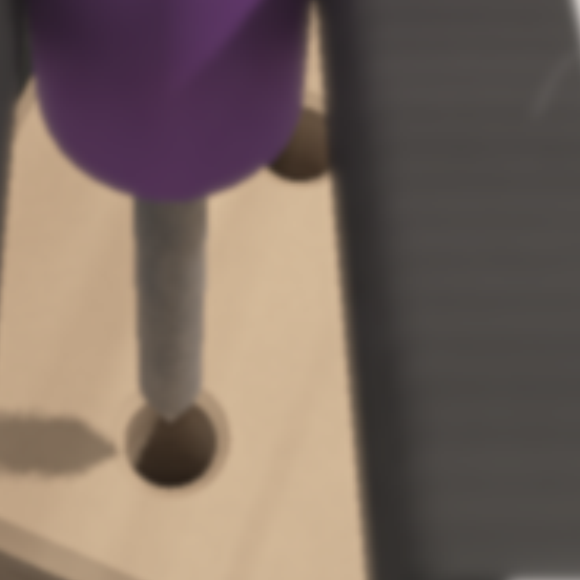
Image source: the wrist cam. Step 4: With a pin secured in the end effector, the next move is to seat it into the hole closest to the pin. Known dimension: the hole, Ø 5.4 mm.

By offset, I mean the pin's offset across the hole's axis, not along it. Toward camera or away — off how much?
0.9 mm toward the camera.
